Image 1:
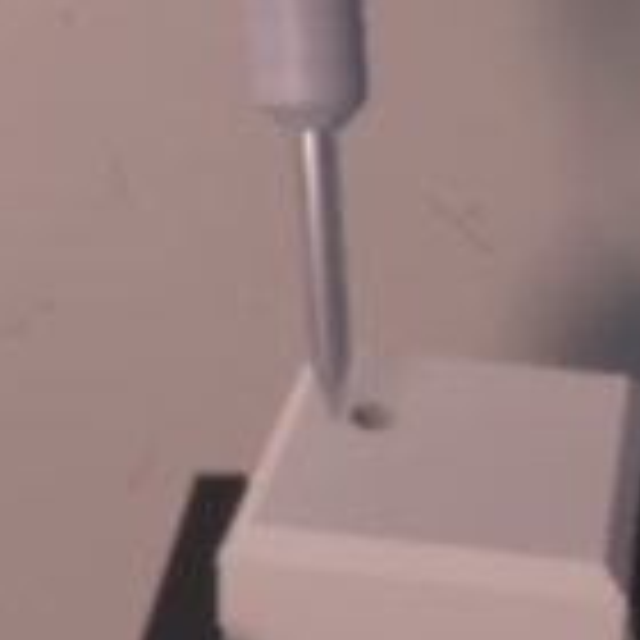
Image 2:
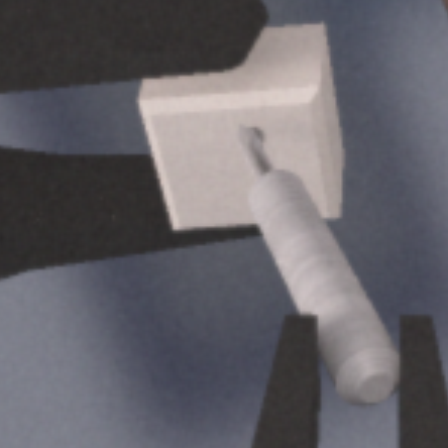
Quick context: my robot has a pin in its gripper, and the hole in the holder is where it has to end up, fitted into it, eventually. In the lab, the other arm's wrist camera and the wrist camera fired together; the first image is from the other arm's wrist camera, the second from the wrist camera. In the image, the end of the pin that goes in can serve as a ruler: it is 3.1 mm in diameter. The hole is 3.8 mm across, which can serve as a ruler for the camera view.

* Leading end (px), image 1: (334, 420)
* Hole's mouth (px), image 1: (375, 416)
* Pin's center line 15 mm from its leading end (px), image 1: (319, 212)
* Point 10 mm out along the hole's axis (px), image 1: (377, 294)
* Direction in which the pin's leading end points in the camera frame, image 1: [0.06, 0.99, 0.13]
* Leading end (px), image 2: (240, 124)
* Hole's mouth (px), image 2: (252, 136)
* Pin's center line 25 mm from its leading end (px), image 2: (280, 203)
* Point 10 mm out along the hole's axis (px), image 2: (247, 178)
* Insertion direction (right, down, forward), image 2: [0.00, -0.65, 0.76]
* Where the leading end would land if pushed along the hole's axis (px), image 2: (240, 123)
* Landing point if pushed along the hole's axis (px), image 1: (334, 423)
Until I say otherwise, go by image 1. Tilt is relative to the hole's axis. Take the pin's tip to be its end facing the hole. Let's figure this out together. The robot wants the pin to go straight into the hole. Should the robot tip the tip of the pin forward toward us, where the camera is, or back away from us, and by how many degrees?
Back away from us, 21 degrees.
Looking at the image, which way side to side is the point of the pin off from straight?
Right
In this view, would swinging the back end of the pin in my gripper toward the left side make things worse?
Yes
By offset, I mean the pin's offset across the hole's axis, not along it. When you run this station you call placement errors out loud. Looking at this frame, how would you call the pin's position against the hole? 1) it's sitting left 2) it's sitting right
1
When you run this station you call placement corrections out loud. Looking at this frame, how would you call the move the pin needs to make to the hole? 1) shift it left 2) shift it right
2
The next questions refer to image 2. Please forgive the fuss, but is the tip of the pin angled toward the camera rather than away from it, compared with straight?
No
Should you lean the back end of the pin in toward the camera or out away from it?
away
